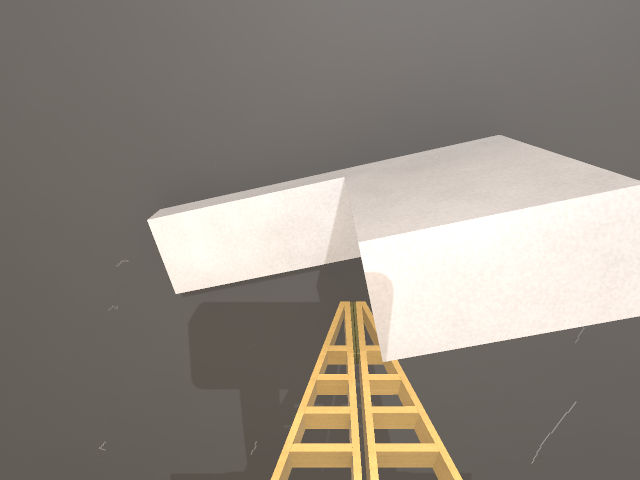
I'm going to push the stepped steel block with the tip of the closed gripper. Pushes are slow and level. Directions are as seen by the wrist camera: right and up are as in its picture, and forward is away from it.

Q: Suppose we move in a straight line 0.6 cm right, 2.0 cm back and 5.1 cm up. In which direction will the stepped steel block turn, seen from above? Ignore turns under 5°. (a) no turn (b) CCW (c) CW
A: c
